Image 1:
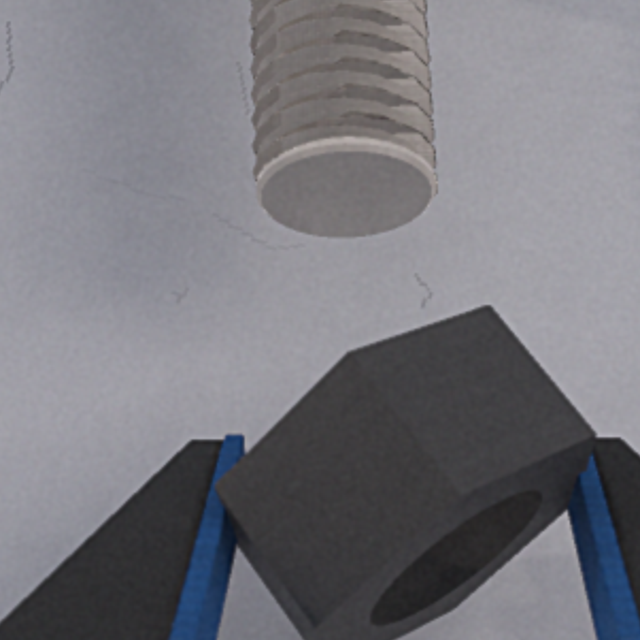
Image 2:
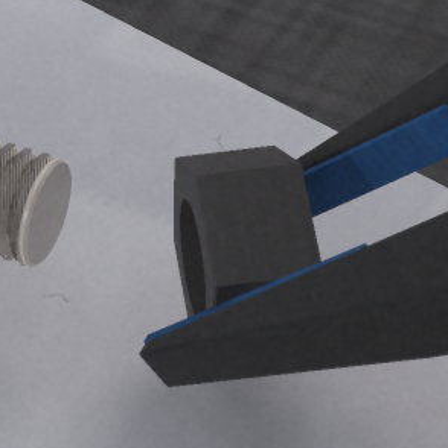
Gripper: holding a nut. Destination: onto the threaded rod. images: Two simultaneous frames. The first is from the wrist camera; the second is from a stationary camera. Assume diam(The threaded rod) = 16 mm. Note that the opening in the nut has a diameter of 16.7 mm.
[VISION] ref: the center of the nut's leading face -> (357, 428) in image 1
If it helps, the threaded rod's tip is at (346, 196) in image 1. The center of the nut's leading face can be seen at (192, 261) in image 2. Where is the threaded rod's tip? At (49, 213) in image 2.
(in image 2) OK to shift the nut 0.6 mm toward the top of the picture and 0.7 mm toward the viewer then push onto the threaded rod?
No. Tilt the nut's rear end 23.7° toward the bottom of the picture and 23.4° toward the viewer, pivoting on its leading end. Then make that move, and guide it straight on.
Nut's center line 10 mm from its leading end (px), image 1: (430, 524)
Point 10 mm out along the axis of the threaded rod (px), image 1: (351, 304)
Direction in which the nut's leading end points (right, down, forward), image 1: [-0.58, -0.76, 0.30]
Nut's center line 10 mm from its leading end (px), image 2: (268, 252)
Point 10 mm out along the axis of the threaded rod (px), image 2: (118, 234)
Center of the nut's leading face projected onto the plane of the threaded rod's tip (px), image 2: (49, 218)
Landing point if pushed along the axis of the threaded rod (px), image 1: (347, 202)
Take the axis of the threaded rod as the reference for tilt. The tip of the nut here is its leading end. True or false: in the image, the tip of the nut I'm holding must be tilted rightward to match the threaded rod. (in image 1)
True
